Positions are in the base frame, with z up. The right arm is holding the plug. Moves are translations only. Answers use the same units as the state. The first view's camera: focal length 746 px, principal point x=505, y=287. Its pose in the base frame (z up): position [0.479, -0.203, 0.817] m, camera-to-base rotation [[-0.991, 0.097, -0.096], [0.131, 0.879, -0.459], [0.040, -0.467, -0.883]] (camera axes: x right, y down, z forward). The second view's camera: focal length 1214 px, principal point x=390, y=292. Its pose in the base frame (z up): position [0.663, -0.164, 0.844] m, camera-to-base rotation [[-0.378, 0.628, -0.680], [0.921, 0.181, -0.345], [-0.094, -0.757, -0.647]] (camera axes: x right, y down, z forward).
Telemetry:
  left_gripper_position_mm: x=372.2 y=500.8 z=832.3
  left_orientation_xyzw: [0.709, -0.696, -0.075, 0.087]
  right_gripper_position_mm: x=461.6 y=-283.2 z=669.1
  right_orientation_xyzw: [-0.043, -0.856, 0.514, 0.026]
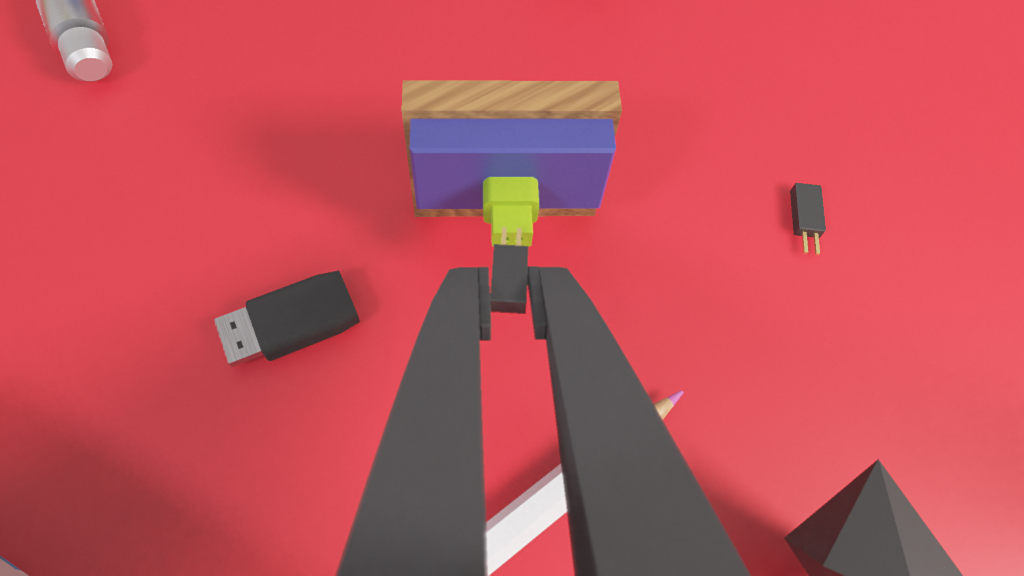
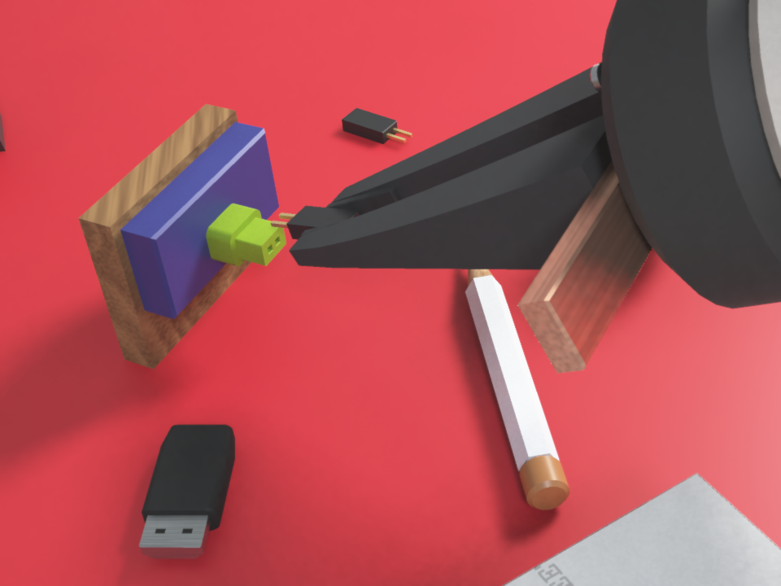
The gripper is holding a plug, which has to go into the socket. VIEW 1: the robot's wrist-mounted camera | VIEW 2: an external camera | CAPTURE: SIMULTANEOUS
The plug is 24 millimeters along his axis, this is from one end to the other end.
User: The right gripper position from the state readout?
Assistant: x=461.6 y=-283.2 z=669.1
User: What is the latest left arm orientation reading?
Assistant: [0.709, -0.696, -0.075, 0.087]
